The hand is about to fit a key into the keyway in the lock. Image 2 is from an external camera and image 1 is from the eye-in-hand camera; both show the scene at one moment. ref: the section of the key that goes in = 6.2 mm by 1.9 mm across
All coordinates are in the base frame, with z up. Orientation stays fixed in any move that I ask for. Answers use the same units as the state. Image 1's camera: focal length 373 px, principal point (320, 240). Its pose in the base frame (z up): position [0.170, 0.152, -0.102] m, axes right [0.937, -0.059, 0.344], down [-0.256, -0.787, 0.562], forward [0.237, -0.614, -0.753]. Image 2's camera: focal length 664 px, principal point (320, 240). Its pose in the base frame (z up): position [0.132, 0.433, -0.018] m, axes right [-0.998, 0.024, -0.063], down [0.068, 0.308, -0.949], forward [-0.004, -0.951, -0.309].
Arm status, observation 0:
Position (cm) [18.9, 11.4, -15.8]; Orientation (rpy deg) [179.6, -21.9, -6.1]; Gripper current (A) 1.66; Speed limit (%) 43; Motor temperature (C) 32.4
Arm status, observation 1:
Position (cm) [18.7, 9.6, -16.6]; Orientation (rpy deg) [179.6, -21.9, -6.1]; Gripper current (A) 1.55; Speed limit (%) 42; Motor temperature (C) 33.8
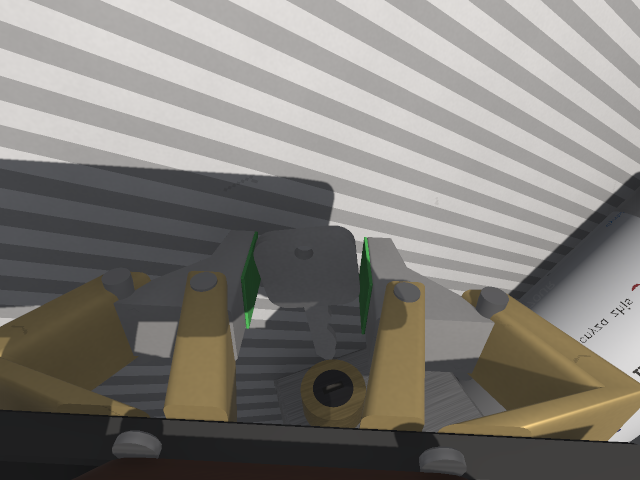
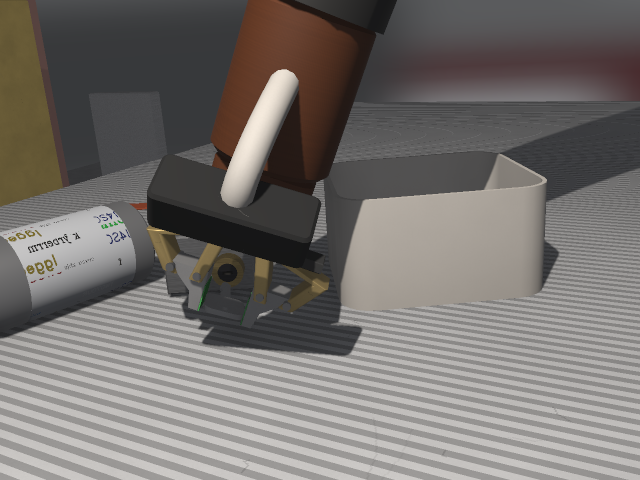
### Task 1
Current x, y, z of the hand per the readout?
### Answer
[18.7, 9.6, -16.6]
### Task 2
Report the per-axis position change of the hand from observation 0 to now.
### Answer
[-0.2, -1.8, -0.8]
